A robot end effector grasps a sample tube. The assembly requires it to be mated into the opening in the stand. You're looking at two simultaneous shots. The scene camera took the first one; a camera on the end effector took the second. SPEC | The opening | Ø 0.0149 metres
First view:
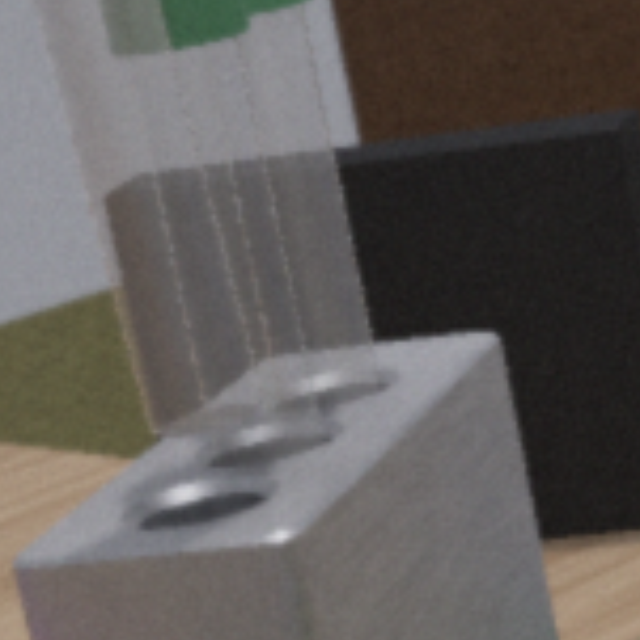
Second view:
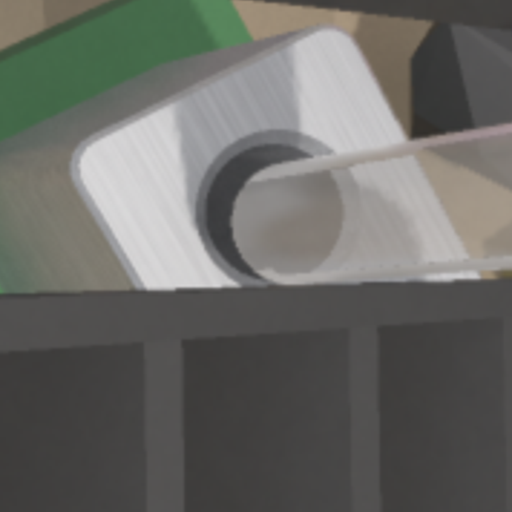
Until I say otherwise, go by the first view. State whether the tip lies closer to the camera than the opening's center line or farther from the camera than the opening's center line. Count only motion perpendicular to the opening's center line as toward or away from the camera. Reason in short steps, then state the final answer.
The first view: tip at [208, 420], opening at [200, 502]
The second view: tip at [289, 224], opening at [281, 212]
Let g be the gap along the axis, d the offset away from the first view's camera, and s the offset to the right in the first view
s ≈ 2.8 mm
In the first view it looks 8.7 mm out along the axis: 0.97 g + 0.25 d = 8.7
In the second view it looks 1.3 mm across the axis (down is positive): 0.67 d + 0.75 s = 1.3
Solving: g = 9.3 mm, d = -1.2 mm
So: closer
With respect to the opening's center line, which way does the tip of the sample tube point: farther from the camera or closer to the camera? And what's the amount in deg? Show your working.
If it were straight, the sample tube would be seen about 77° from end-on
It's seen about 78° from end-on
Its tail end leans 78 - 77 = 1° farther from the camera, so its tip points closer to the camera
So: closer, 1°
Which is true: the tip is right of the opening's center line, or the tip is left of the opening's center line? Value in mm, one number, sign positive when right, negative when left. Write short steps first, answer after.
Tip at [208, 420], opening at [200, 502]
Gap along the axis ≈ 9.3 mm
Pushed straight in, it lands at [226, 499]
Its miss has a component of 26.2 px right
Scale that way ≈ 9.27 px/mm
Offset = 26.2 / 9.27 = 2.8 mm
So: +2.8
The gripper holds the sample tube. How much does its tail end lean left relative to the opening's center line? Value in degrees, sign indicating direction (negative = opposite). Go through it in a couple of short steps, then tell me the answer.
Tip at [208, 420]
30 mm back along its center line: [138, 158]
If it were straight, that would be at [150, 156]
The difference has a component of 12.2 px left
At about 9.54 px/mm, that's 12.2 / 9.54 = 1.3 mm
Its tail end leans asin(1.3 / 30) = 2° that way, so its tip points right
So: +2
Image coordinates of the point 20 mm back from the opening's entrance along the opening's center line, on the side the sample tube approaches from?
[161, 330]
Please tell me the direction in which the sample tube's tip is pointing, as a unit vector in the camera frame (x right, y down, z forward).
[0.20, 0.95, 0.24]
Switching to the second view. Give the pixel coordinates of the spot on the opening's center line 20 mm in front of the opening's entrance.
[357, 205]
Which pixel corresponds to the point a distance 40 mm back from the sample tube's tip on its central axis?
[478, 200]
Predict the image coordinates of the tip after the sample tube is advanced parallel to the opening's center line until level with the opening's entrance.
[256, 226]
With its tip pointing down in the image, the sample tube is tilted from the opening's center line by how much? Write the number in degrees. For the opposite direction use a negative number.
+1
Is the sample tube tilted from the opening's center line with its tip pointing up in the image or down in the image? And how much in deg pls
down, 1°
